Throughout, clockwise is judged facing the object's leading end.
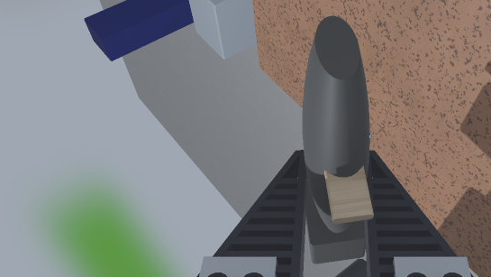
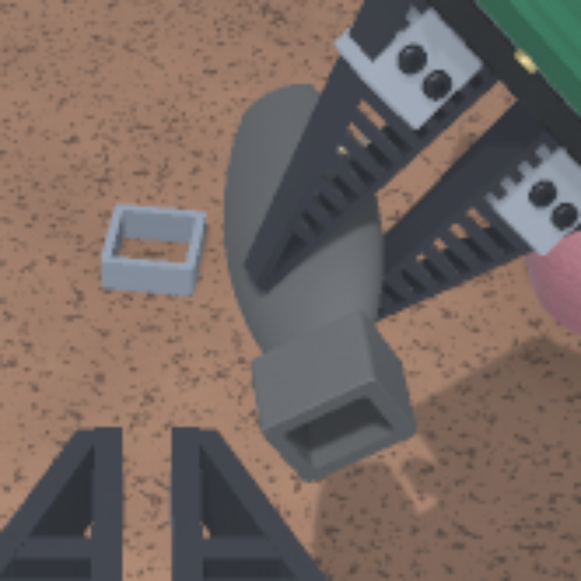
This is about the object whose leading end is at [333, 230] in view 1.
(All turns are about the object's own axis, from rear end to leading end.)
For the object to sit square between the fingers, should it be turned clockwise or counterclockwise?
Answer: counterclockwise
